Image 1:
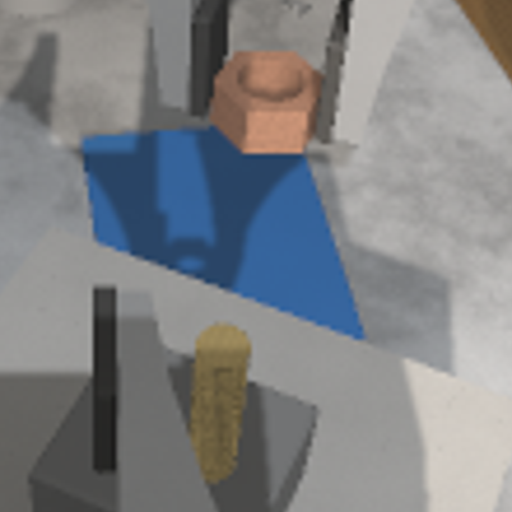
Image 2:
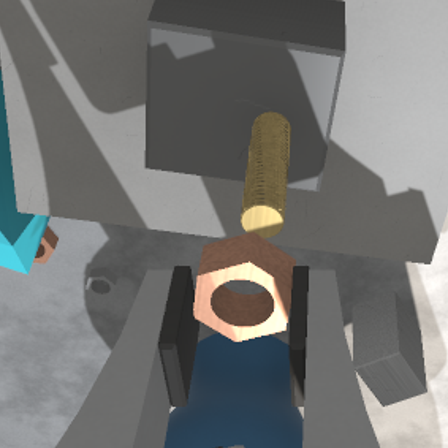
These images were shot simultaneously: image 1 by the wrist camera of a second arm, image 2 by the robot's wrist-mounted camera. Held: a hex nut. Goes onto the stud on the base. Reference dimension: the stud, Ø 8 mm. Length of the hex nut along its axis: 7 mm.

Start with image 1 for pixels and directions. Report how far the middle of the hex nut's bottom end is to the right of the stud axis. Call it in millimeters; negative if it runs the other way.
2.6
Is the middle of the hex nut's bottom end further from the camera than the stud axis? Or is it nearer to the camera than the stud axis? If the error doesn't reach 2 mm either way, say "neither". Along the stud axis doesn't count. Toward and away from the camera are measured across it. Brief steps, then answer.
Image 1: leading end at [267, 122], stud at [223, 344]
Image 2: leading end at [246, 271], stud at [262, 222]
Let g be the gap along the axis, d the offset away from image 1's camera, and s the offset to the right in image 1
s ≈ 2.6 mm
In image 1 it looks 29.0 mm out along the axis: 0.62 g + 0.79 d - 0.01 s = 29.0
In image 2 it looks 7.1 mm out along the axis: 0.62 g - 0.75 d - 0.22 s = 7.1
Solving: g = 29.1 mm, d = 13.9 mm
Answer: Further
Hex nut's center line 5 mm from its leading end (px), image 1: [270, 91]
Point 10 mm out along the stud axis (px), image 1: [228, 298]
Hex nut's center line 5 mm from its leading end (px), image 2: [243, 295]
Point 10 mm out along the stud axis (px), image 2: [258, 258]
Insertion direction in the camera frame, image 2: [0.00, -0.68, 0.73]
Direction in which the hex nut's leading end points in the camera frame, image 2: [0.00, -0.66, 0.75]
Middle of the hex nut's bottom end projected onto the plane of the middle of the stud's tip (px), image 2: [260, 154]
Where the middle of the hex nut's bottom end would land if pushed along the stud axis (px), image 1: [250, 272]
